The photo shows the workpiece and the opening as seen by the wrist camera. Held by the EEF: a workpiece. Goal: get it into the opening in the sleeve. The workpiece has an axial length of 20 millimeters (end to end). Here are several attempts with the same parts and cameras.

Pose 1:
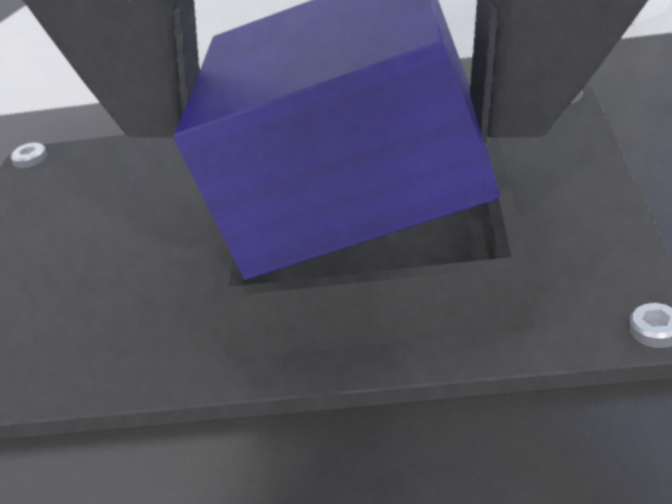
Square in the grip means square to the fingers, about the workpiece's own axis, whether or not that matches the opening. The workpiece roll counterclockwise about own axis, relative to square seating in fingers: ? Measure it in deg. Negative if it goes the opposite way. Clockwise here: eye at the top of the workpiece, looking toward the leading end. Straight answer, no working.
-1
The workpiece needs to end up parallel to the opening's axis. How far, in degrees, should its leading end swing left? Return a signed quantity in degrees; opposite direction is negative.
12
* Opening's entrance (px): (367, 193)
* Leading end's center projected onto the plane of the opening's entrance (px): (375, 219)

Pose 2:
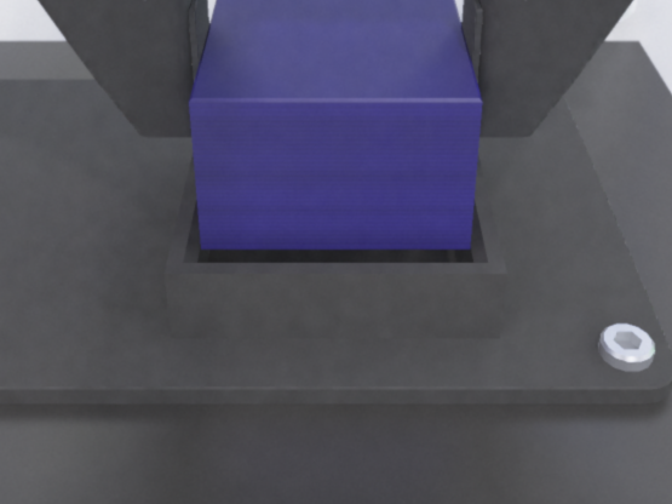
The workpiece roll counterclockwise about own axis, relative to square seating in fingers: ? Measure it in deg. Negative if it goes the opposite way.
0
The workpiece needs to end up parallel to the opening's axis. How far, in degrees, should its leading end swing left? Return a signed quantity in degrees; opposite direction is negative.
0
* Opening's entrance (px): (335, 176)
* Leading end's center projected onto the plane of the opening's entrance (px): (335, 176)

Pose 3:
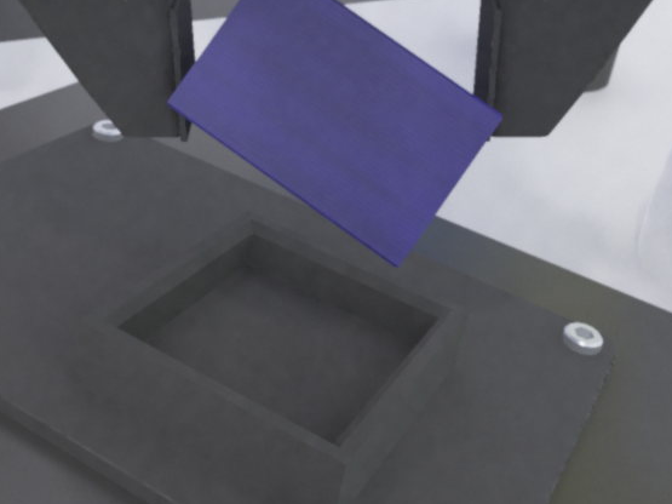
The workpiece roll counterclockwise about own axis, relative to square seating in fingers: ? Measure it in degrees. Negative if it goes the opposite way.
-3
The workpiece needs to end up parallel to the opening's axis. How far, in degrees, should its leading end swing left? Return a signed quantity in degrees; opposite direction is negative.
-25
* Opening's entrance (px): (288, 314)
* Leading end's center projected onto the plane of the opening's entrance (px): (266, 319)

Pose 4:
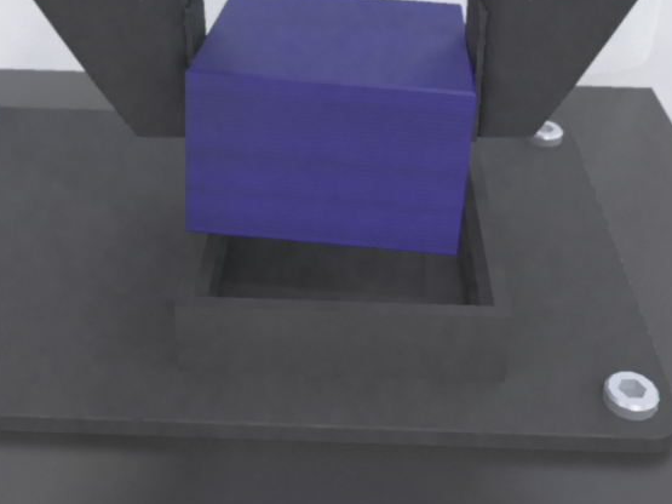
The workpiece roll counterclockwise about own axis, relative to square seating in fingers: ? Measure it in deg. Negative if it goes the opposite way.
-4
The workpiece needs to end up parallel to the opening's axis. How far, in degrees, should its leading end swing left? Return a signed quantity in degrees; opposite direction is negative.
-2
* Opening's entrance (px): (346, 214)
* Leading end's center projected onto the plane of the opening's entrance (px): (329, 214)

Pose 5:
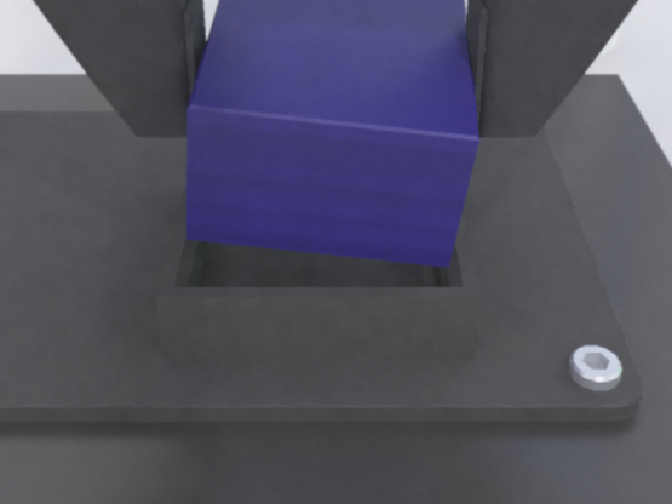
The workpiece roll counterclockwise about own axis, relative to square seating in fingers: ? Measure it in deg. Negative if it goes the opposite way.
-3
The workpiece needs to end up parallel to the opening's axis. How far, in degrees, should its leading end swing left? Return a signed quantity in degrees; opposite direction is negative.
-5
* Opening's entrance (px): (320, 204)
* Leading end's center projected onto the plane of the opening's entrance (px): (325, 214)
